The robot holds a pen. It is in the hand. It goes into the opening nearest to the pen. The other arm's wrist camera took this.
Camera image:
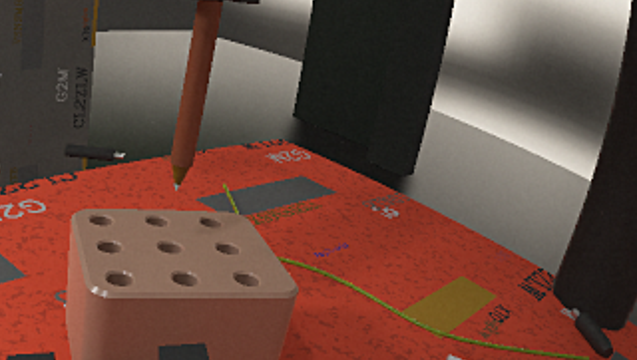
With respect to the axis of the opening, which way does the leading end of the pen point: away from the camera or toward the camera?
Toward

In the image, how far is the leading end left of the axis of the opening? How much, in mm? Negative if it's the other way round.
0.8

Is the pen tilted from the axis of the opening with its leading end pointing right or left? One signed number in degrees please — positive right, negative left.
-3

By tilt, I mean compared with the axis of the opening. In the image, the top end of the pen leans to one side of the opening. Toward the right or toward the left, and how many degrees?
Toward the right, 3°

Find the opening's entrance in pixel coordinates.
[170, 246]

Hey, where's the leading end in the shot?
[176, 190]

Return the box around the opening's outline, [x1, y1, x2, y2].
[158, 241, 182, 252]

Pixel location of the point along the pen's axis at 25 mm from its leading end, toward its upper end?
[188, 126]

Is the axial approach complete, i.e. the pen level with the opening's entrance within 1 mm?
No

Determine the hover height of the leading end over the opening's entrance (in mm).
23.3 mm

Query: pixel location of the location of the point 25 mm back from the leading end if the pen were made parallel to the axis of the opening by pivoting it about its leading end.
[185, 126]

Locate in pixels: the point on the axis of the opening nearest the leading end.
[178, 191]

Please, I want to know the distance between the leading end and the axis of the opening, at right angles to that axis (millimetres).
1.4 mm
